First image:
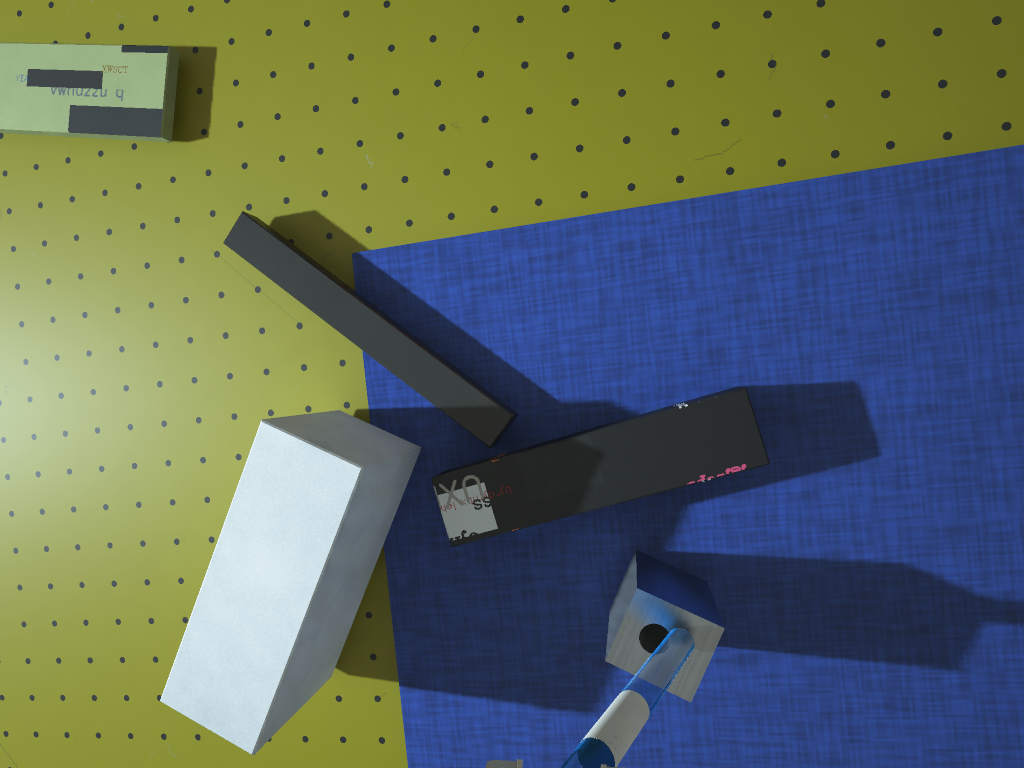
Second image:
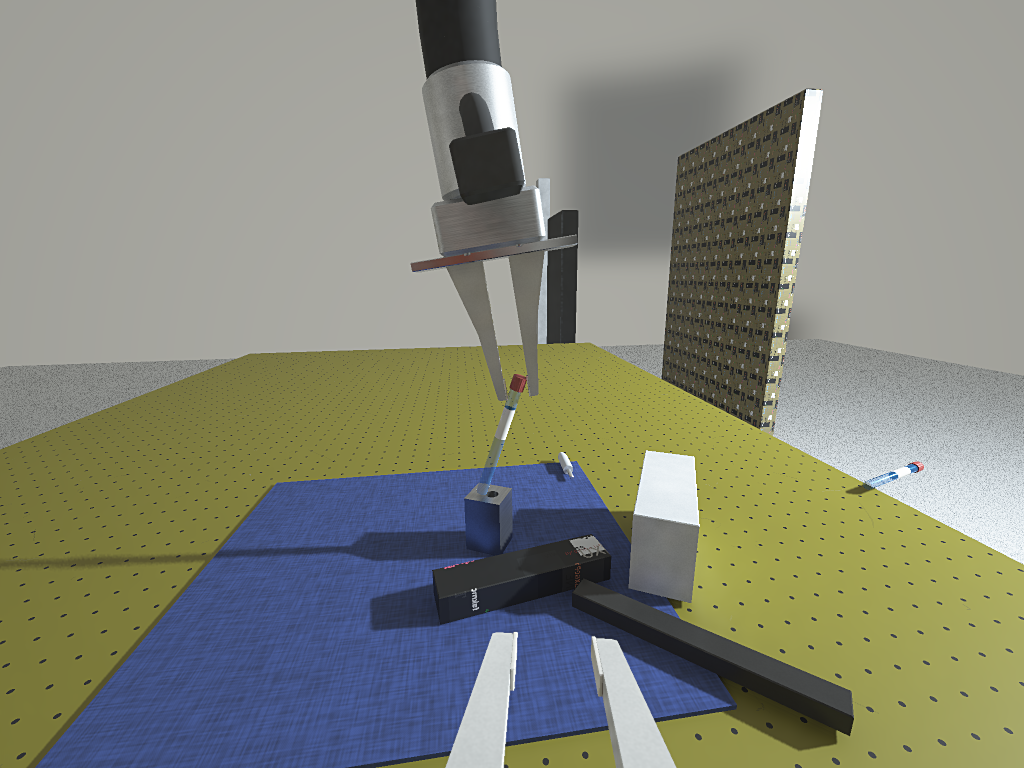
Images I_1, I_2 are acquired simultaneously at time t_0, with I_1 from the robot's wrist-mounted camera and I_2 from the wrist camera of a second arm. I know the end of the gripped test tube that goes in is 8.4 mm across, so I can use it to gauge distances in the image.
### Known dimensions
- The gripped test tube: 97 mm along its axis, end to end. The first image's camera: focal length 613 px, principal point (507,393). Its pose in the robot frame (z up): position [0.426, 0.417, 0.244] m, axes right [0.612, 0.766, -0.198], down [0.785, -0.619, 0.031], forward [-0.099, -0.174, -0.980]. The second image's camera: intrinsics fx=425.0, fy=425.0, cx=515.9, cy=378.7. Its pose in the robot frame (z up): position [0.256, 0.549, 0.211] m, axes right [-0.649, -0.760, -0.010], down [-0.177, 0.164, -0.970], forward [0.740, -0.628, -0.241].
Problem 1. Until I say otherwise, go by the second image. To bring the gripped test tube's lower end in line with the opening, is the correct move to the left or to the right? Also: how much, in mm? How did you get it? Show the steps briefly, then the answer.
Tip at (481,492), opening at (492,494)
Gap along the axis ≈ 2.7 mm
Pushed straight in, it lands at (481,495)
Its miss has a component of 10.6 px to the left
Scale that way ≈ 1.29 px/mm
Offset = 10.6 / 1.29 = 8.2 mm
Final answer: Right, 8.2 mm

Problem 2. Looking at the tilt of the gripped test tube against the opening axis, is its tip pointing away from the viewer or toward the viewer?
Away

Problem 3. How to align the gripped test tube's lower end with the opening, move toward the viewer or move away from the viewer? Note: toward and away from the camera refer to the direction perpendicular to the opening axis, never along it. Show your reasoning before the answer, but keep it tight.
The second image: tip at (481,492), opening at (492,494)
The first image: tip at (681,640), opening at (654,638)
Let g be the gap along the axis, d the offset away from the second image's camera, and s the offset to the right in the second image
s ≈ -8.2 mm
In the second image it looks 1.8 mm out along the axis: 0.87 g + 0.48 d + 0.01 s = 1.8
In the first image it looks 0.5 mm out along the axis: 0.39 g + 0.92 d - 0.04 s = 0.5
Solving: g = 2.7 mm, d = -1.0 mm
Final answer: Away

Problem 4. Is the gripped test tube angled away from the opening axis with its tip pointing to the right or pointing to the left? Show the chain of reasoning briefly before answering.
Tip at (481,492)
50 mm back along its center line: (500,434)
If it were straight, that would be at (479,431)
The difference has a component of 21.2 px to the right
At about 1.35 px/mm, that's 21.2 / 1.35 = 15.7 mm
Its rear end leans asin(15.7 / 50) = 18° that way, so its tip points to the left
Final answer: Left
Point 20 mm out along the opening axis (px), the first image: (657,668)
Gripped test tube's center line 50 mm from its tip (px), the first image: (629,711)
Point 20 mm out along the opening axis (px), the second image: (491,470)
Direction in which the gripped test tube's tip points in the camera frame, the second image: [-0.31, 0.92, 0.25]
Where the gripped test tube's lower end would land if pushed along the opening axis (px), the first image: (681,636)

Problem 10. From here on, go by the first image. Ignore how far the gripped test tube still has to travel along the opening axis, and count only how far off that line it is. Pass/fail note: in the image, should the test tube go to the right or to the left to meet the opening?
To the left
